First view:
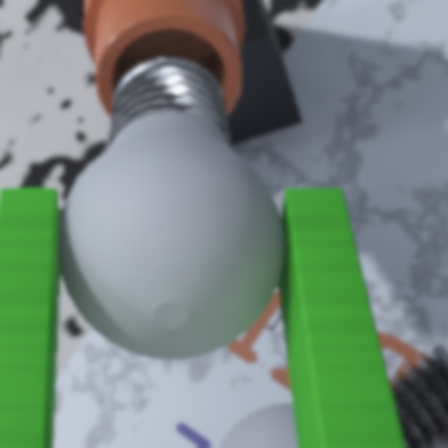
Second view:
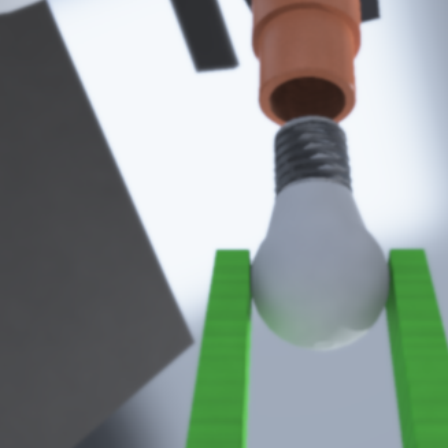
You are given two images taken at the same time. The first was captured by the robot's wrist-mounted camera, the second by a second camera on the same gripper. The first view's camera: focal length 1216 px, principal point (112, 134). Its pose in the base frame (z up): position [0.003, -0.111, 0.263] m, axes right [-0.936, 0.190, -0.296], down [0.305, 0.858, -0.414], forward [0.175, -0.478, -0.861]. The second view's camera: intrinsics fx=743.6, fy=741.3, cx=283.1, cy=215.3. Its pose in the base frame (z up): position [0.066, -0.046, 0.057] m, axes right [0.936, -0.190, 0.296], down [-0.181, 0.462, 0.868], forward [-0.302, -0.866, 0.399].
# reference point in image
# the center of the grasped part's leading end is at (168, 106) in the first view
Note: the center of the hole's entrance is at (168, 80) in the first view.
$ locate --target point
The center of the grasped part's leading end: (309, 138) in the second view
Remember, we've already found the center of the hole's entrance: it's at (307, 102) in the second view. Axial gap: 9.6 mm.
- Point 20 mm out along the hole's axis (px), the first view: (174, 147)
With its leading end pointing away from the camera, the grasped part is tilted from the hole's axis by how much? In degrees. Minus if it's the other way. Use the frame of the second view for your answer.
0
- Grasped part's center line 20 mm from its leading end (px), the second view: (315, 215)
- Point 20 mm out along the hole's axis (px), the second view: (308, 175)
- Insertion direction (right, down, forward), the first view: [0.00, -0.50, 0.87]
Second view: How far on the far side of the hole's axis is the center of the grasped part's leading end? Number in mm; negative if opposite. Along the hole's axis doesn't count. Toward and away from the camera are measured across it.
0.7
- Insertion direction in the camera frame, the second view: [0.00, -0.86, 0.51]
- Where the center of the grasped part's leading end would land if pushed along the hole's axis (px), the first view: (166, 76)
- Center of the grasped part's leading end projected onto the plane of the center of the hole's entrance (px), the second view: (309, 104)
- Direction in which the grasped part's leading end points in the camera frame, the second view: [-0.04, -0.86, 0.51]
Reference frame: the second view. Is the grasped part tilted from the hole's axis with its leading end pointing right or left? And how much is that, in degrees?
2° left
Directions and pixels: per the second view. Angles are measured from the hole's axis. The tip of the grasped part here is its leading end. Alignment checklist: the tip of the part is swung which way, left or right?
left
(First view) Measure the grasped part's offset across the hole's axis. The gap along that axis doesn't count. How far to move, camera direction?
0.7 mm away from the camera.
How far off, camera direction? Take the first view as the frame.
0.7 mm too close to the camera.
